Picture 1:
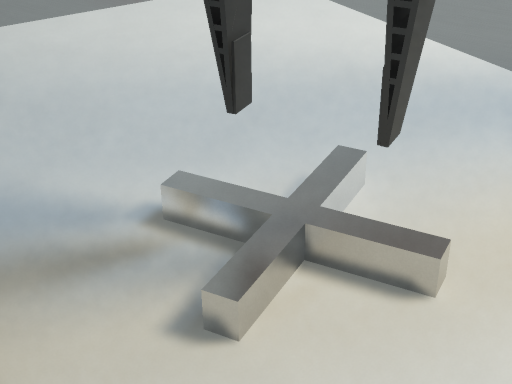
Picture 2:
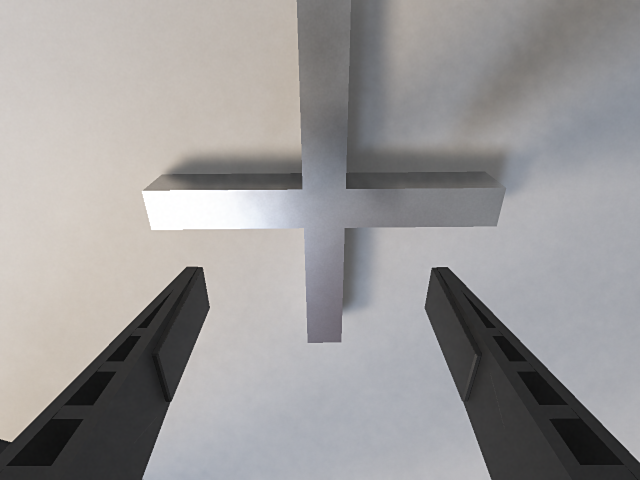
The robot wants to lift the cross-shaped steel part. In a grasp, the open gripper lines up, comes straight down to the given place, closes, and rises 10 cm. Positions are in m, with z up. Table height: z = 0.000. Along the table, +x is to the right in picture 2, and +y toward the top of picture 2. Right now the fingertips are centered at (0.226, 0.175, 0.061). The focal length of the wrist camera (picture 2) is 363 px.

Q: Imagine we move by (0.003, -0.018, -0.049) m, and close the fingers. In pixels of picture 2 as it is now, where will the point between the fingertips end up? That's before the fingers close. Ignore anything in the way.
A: (325, 255)

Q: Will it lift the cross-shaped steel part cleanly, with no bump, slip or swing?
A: Yes
